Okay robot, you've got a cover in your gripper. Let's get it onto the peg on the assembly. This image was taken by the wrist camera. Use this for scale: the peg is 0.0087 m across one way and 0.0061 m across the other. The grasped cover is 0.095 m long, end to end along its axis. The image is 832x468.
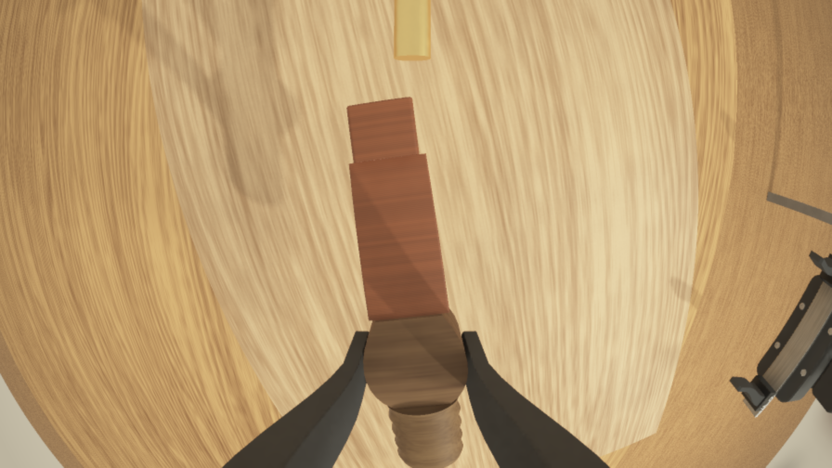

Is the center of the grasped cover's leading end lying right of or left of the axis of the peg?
left

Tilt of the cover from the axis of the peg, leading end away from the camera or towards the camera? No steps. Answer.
away

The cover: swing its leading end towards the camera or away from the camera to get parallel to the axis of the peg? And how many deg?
5° towards

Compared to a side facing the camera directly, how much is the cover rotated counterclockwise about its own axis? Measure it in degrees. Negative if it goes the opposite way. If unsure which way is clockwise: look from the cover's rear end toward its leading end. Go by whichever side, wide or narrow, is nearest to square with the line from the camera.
5

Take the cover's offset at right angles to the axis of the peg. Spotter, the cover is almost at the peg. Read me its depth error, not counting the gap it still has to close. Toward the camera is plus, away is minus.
+9.7 mm

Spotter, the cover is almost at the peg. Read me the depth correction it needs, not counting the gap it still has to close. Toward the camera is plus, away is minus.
-9.7 mm

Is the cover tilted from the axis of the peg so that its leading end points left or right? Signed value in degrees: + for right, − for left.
-7

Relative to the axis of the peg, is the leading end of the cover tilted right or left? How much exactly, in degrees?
7° left
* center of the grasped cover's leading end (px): [381, 104]
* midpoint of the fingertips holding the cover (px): [415, 345]
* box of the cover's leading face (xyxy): [345, 96, 412, 112]
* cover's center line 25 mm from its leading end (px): [396, 223]
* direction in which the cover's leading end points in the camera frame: [-0.12, -0.97, -0.22]
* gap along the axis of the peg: 12.1 mm
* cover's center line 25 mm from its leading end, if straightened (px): [383, 221]
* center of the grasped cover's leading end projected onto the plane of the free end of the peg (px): [381, 48]
